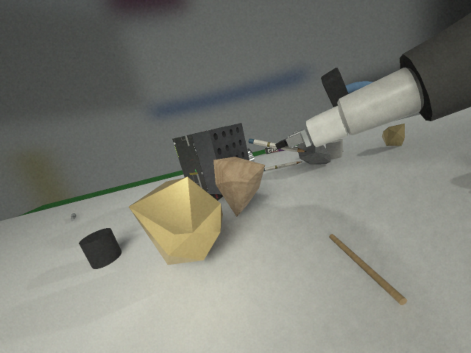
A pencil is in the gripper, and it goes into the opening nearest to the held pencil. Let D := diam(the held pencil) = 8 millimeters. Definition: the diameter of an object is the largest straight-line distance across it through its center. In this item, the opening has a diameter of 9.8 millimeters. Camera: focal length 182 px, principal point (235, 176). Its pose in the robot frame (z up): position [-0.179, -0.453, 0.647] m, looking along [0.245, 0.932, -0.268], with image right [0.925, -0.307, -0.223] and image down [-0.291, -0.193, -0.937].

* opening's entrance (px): (240, 142)
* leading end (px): (249, 140)
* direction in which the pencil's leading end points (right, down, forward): [-0.91, -0.24, 0.33]
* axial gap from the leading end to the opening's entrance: 17.2 mm
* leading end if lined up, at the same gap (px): (249, 141)
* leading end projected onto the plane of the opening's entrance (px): (240, 142)

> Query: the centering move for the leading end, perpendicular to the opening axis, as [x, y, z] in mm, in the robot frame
[0.3, 0.3, -0.8]

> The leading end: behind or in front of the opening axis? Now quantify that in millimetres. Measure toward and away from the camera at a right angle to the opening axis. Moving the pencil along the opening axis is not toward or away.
Can't tell exactly from this view: somewhere between 7.0 mm in front and 8.0 mm behind. A closer look or another angle would help.

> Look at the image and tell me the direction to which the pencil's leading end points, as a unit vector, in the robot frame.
[-0.69, 0.64, 0.34]

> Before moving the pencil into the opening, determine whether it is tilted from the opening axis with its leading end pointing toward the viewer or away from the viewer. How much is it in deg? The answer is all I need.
toward, 8°

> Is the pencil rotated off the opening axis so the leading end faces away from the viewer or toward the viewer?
toward

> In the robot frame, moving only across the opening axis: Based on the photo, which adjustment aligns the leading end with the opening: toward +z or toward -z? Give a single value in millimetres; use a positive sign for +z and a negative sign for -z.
-0.8

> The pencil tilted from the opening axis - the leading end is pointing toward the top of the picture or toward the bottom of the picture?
up

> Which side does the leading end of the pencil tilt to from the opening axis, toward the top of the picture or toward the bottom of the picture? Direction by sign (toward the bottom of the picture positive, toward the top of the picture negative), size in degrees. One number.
-19
